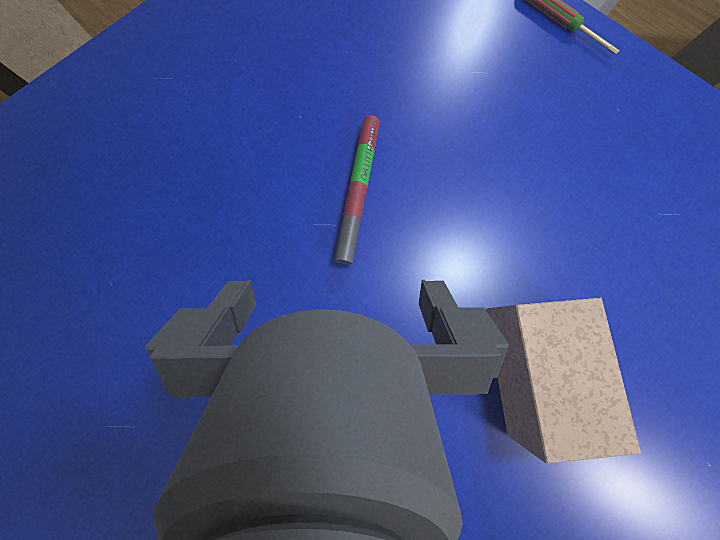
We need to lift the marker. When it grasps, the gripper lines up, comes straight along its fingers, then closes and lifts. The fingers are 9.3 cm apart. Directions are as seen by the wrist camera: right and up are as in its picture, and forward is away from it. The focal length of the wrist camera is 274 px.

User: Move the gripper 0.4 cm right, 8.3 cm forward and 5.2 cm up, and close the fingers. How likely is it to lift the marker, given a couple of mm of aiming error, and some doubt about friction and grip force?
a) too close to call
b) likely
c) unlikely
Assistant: a
